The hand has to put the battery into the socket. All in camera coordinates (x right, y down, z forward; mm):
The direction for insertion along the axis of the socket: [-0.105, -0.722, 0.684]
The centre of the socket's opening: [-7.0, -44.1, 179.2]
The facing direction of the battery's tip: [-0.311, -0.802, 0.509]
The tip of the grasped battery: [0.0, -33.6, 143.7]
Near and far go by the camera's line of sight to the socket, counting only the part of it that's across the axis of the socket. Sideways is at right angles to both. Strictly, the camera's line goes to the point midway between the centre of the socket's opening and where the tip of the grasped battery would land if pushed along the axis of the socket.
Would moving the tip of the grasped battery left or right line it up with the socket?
Left
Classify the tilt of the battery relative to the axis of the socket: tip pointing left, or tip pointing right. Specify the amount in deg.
11° left
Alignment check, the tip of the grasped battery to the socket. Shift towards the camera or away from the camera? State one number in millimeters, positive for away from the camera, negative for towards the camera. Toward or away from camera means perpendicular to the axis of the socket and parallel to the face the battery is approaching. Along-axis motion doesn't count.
18
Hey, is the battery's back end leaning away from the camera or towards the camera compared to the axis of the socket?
Away
